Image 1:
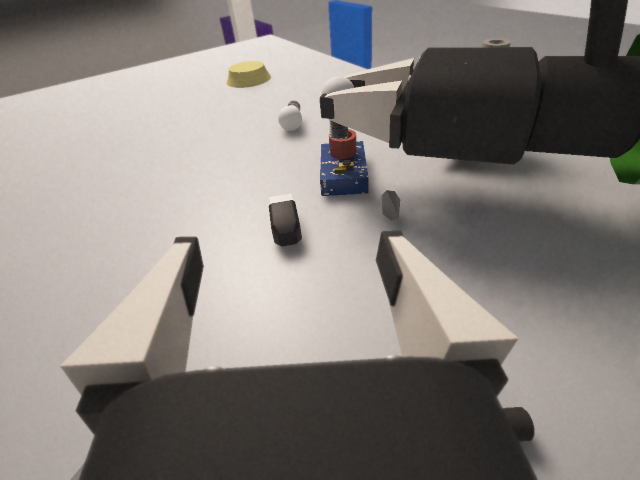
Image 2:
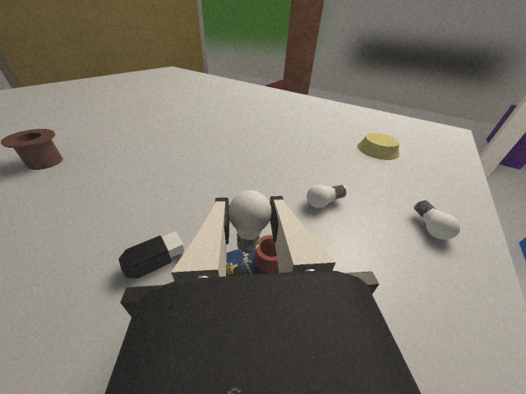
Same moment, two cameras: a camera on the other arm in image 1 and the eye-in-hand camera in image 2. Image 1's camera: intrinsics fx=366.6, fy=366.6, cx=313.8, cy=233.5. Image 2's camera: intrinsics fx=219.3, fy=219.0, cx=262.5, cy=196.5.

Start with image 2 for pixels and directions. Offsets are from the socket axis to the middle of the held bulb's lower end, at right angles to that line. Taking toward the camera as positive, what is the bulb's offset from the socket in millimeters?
5.1 mm
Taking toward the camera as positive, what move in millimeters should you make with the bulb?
-5.1 mm
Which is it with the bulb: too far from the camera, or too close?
Too close to the camera, 5.1 mm.
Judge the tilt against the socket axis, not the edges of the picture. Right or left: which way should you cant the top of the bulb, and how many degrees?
Left, 2.0 degrees
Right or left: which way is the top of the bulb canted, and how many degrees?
Right, 2.0 degrees
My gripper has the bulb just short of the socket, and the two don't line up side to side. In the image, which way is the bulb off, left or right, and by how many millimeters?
Left, 15.4 mm
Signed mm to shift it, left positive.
-15.4 mm
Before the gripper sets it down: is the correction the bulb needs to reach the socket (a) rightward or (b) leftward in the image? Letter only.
a
